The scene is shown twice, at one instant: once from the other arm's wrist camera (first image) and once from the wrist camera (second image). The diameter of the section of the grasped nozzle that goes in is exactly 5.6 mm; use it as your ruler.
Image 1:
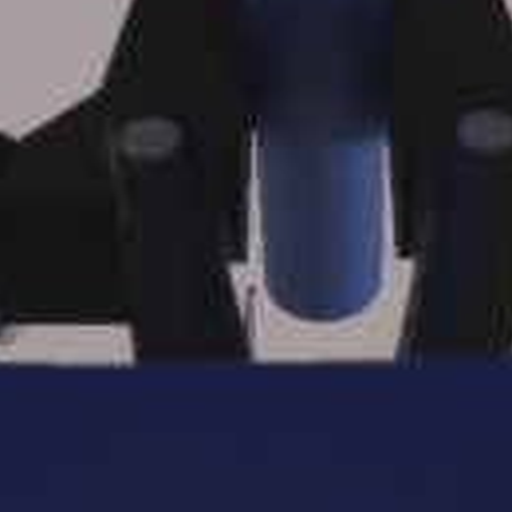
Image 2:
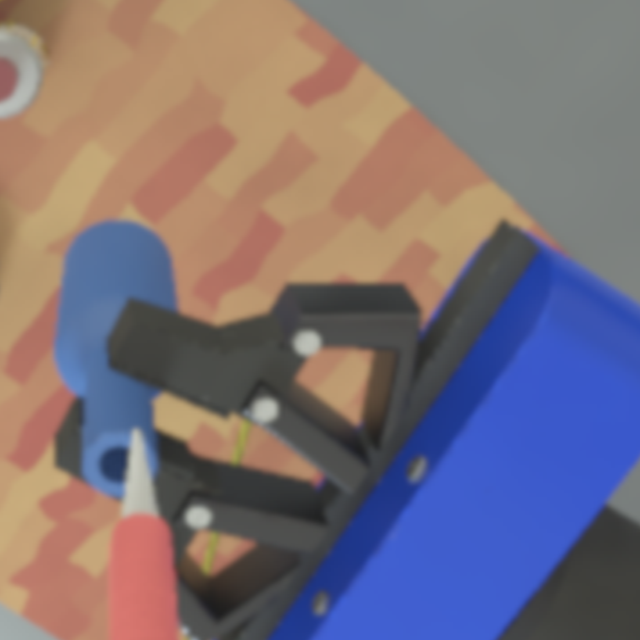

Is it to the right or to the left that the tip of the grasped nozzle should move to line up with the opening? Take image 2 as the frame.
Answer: Left

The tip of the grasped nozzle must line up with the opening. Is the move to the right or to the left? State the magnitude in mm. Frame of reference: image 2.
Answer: Left, 3 mm

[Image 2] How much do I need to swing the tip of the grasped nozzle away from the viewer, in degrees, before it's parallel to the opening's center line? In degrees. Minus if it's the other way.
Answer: -5

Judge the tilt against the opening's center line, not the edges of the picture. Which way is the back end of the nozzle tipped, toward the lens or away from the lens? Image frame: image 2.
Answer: Toward the lens

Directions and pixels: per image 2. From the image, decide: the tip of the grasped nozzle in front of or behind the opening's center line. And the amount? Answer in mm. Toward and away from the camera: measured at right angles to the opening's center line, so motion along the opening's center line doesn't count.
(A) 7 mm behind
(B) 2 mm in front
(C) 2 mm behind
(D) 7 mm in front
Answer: D

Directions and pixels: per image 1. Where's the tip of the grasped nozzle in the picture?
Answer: [251, 289]

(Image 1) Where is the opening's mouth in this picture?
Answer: [323, 279]

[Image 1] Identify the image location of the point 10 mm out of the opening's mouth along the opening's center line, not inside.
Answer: [324, 340]

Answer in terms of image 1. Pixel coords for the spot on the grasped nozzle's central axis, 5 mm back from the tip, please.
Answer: [250, 318]

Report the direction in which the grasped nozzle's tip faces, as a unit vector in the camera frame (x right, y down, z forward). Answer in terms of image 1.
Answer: [0.04, -0.74, -0.67]

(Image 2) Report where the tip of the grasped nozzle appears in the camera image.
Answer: [137, 431]

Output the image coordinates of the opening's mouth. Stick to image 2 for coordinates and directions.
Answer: [119, 464]

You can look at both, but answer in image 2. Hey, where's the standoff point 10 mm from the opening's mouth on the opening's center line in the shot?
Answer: [119, 493]

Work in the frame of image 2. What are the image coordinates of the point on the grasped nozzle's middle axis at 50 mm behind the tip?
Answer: [141, 575]

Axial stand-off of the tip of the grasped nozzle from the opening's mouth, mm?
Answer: 2 mm

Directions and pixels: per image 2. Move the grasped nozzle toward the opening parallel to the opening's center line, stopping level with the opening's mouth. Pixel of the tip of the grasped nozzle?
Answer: [136, 426]

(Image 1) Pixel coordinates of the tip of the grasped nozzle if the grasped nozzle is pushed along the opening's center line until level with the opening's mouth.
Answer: [250, 276]

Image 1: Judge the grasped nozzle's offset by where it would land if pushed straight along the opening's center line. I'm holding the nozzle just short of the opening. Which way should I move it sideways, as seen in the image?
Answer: Right.
